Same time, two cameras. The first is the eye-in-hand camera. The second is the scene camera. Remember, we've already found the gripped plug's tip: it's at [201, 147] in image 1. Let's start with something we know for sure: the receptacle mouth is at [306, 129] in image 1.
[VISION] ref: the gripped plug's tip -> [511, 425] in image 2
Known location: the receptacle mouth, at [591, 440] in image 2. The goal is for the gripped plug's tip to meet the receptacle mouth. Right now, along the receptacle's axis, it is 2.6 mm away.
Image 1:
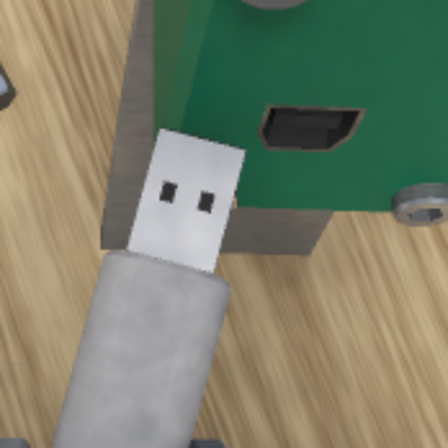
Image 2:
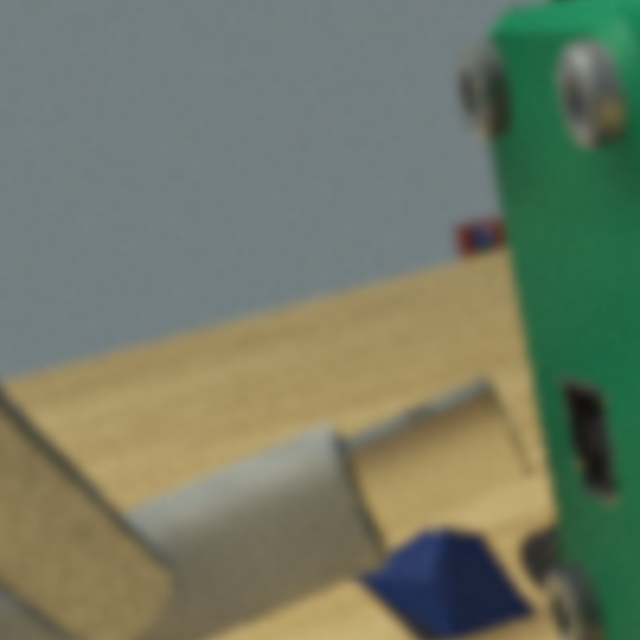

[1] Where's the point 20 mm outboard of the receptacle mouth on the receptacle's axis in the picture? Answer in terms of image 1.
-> [315, 328]
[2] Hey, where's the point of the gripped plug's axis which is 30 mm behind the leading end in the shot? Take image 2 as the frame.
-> [137, 589]
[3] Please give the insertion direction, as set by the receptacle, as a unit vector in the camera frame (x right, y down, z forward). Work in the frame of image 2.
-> [0.96, -0.20, 0.22]
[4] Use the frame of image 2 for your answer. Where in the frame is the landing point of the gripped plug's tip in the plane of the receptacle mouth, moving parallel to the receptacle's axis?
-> [544, 418]
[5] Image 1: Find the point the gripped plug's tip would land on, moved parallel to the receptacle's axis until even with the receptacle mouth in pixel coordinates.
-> [201, 122]
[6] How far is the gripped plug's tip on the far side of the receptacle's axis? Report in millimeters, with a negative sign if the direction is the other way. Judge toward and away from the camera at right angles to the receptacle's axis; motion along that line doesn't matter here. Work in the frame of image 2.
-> 9.9
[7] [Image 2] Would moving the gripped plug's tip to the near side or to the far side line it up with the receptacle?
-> Near side
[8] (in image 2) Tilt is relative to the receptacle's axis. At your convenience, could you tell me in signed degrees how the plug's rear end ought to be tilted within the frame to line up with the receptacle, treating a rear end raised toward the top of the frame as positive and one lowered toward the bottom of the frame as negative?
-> +11°
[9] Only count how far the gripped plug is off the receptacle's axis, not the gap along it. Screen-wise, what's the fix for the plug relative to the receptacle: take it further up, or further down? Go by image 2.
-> Take it further down on the screen.
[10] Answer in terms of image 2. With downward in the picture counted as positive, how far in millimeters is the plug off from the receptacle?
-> -2.3 mm
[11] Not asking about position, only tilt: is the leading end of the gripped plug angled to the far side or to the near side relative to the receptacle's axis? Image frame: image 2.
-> Near side
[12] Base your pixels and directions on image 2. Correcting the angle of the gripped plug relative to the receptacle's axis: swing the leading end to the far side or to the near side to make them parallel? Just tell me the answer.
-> Far side
